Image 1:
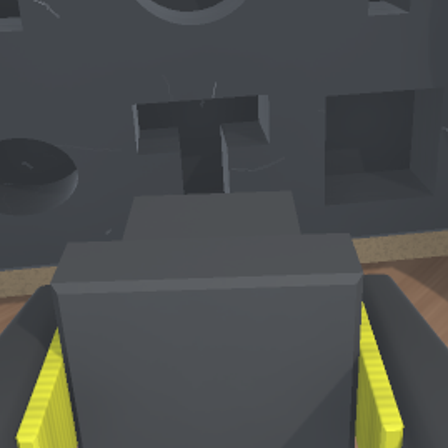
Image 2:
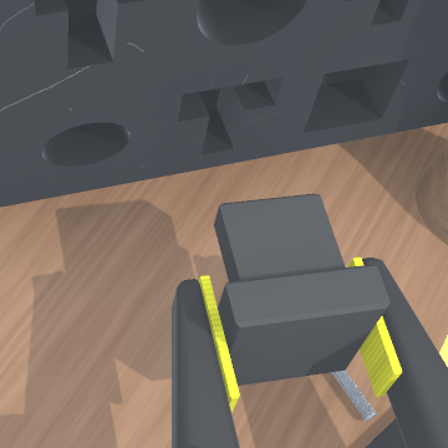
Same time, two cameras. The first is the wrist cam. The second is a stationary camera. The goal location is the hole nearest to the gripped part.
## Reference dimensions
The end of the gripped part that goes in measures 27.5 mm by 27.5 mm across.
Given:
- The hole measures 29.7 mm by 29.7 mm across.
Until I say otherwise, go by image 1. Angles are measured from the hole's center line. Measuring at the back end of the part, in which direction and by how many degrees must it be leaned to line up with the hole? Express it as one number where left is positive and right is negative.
-5.6°
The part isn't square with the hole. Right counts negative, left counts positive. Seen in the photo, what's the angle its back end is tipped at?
5.6°
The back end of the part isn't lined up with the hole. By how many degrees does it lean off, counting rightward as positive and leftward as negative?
-5.6°
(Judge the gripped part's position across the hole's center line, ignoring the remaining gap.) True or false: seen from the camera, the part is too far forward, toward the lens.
False
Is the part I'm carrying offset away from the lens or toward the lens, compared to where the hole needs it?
It's offset away from the lens.
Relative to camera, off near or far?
Far
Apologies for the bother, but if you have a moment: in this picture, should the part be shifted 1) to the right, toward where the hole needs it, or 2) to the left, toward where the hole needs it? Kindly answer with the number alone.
1
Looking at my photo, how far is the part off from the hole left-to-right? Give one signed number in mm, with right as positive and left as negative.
-1 mm
